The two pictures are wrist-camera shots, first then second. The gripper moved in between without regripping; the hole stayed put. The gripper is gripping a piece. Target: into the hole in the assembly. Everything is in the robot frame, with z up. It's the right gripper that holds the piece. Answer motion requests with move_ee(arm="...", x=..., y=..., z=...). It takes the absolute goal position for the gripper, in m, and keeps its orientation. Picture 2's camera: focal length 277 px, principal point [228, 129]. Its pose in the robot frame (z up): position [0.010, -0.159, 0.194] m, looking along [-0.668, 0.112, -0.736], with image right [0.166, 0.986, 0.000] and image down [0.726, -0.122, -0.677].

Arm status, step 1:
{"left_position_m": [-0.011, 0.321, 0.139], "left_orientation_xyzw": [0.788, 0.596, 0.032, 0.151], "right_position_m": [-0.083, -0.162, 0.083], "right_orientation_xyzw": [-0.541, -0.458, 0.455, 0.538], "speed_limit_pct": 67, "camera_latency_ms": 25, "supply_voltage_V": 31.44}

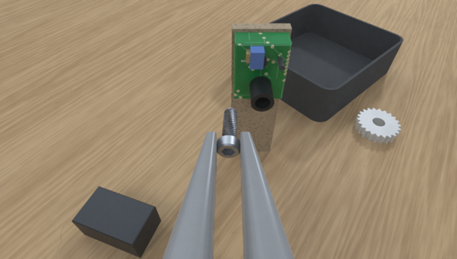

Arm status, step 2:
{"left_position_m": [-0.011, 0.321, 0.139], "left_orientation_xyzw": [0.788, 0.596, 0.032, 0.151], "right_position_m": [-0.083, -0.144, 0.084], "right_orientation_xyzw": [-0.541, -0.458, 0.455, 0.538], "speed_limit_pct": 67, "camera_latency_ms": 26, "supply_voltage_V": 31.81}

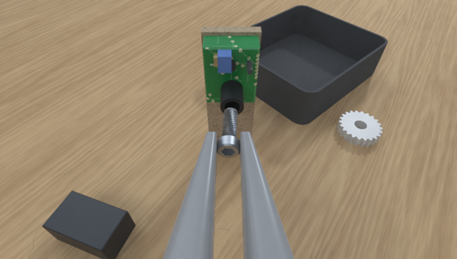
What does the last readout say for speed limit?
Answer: 67%

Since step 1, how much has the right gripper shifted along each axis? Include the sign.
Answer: [0.000, 0.018, 0.001]

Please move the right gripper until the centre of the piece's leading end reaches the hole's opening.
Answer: move_ee(arm="right", x=-0.084, y=-0.143, z=0.086)
